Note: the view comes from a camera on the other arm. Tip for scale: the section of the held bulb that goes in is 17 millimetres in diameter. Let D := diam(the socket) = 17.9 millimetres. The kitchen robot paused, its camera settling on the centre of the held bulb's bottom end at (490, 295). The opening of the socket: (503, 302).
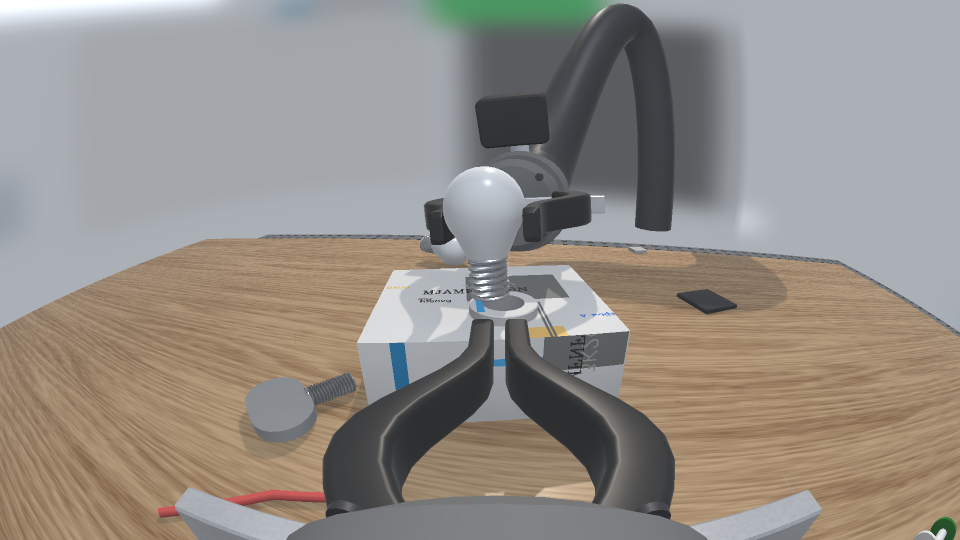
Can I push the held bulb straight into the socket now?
No. Swing the held bulb's top 4° right and 3° closer to the camera, pivoting on its leading end. Shift the held bulb 5.5 mm right and 0.9 mm closer to the camera. Then slide it straight in.
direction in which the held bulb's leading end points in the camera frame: [0.07, 0.96, 0.27]
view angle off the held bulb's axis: 71°
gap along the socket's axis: 2.8 mm
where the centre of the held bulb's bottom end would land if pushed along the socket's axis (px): (490, 301)
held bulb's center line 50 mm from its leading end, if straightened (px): (489, 174)
